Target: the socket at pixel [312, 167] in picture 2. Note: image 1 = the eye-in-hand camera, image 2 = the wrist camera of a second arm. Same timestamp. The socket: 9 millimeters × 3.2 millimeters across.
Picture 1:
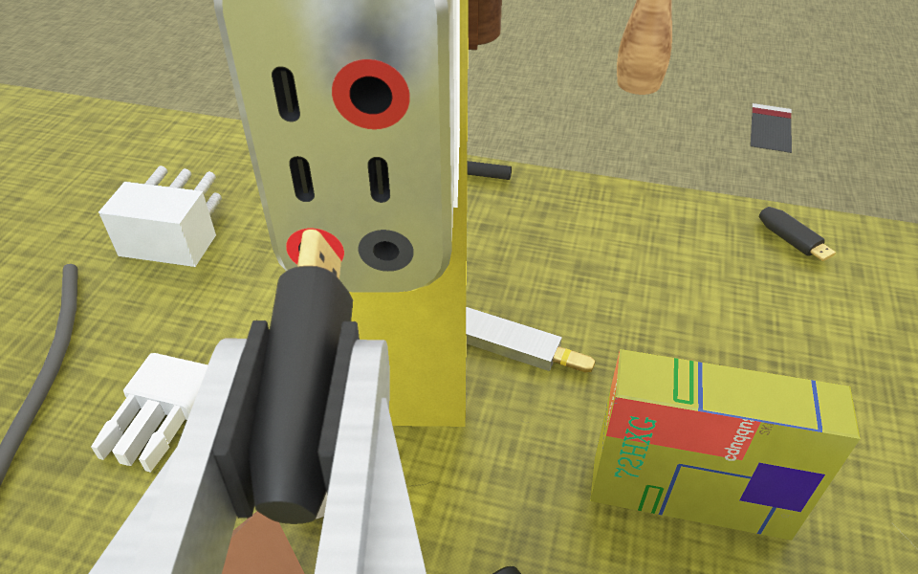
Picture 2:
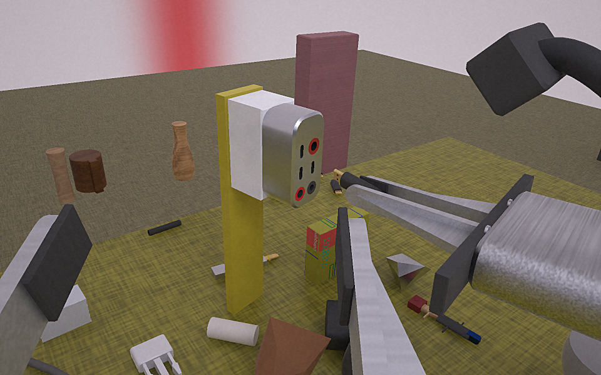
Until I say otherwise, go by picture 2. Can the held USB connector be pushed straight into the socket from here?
Not yet. Swing the held USB connector's rear end 8 deg up in the image and 6 deg towards the camera, pivoting on its tip. Twist it 18 deg clockwise, as seen from its rear end. Move the held USB connector 1.0 mm down in the image and 6.8 mm away from the camera. Then push it straight in.

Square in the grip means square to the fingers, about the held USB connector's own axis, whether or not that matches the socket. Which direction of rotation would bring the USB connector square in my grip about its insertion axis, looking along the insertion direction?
Clockwise

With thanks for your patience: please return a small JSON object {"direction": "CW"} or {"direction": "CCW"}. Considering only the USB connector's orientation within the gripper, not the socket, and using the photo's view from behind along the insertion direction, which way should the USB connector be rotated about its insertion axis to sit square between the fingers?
{"direction": "CW"}

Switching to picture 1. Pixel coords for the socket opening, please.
(379, 180)

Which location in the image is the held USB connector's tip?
(322, 247)

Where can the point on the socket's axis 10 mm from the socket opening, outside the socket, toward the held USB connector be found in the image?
(372, 220)

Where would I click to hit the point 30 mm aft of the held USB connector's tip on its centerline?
(293, 456)

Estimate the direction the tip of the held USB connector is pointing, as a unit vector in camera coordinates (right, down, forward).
[0.00, -0.82, 0.58]

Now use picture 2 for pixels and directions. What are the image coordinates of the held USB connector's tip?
(334, 173)

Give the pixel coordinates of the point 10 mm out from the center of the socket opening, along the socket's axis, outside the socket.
(324, 171)

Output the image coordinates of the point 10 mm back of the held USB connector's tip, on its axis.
(347, 181)

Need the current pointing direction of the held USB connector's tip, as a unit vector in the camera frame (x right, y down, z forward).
[-0.76, -0.46, 0.45]

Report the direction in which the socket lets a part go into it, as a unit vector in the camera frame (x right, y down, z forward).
[-0.77, -0.32, 0.55]

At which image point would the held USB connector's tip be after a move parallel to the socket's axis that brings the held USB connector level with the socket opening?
(307, 163)

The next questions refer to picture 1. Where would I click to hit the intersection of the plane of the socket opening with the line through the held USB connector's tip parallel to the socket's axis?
(342, 157)

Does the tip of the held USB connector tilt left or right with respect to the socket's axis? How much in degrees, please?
left, 3 deg
